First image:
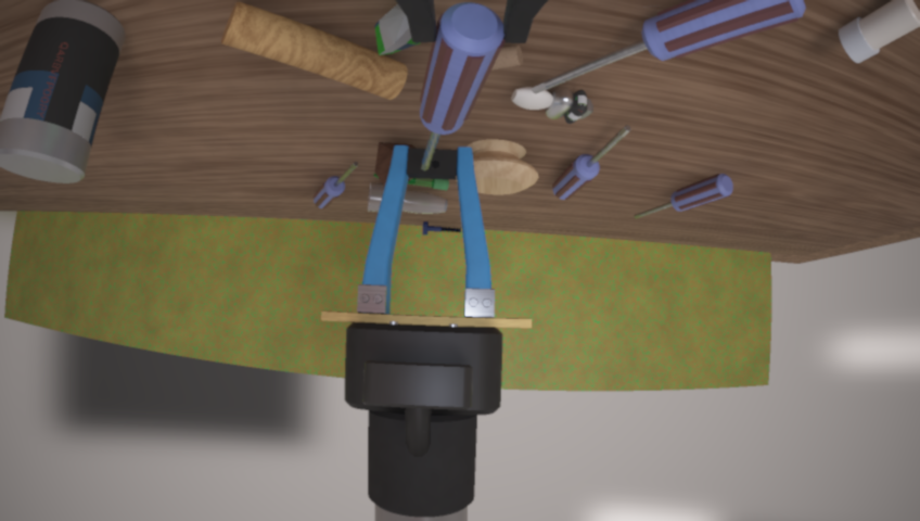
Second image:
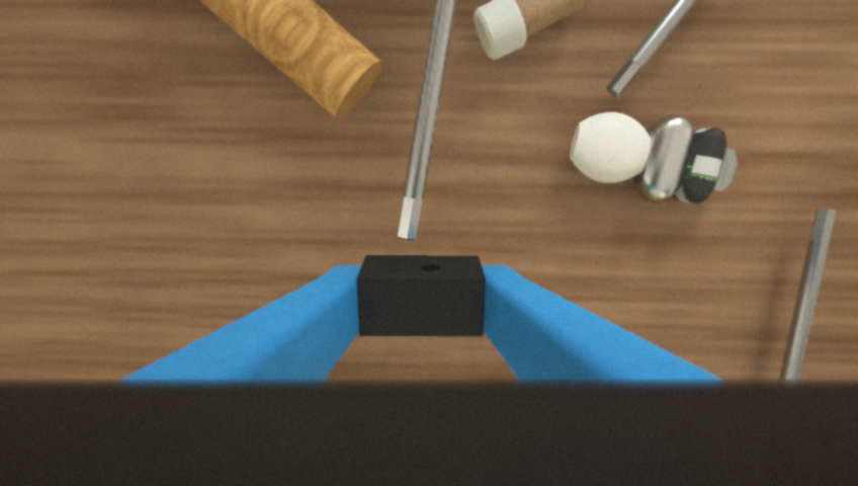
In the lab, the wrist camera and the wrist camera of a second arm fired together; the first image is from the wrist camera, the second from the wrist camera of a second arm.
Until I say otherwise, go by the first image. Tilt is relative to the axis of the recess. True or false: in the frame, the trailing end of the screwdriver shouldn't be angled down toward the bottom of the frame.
False

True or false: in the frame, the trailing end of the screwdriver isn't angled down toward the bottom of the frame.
True

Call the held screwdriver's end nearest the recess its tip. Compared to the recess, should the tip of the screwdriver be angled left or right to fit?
Right.

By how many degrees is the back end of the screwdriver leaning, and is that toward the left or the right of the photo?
10.0°, toward the right.

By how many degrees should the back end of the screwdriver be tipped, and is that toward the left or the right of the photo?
10.0°, toward the left.

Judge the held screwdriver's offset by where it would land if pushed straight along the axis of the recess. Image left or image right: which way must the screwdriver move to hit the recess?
Image right

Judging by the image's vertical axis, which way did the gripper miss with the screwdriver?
Down

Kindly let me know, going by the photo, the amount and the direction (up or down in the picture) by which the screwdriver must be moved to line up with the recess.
Up, 3.7 mm
